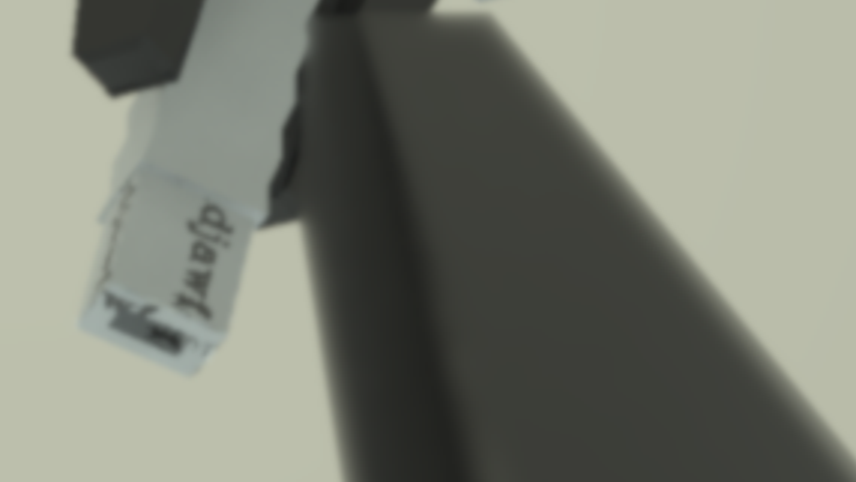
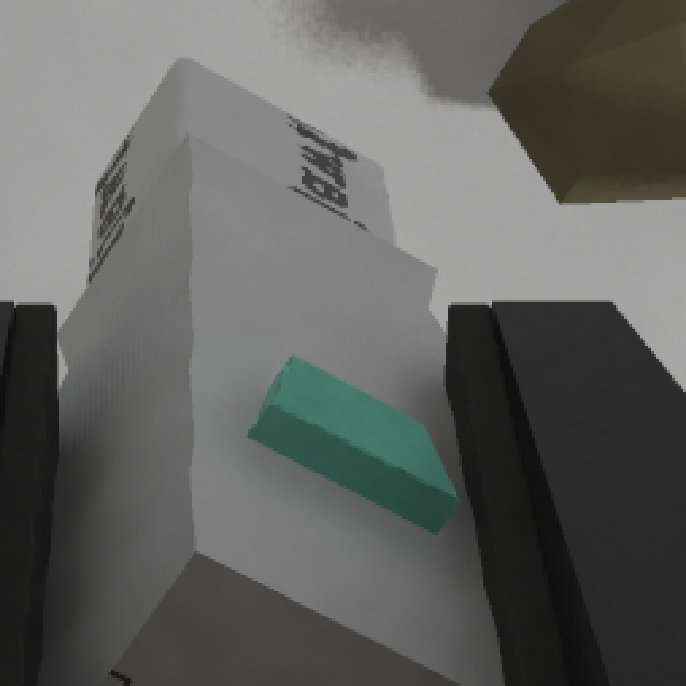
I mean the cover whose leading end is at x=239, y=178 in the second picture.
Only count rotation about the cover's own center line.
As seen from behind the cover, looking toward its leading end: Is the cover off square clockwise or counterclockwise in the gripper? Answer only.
clockwise
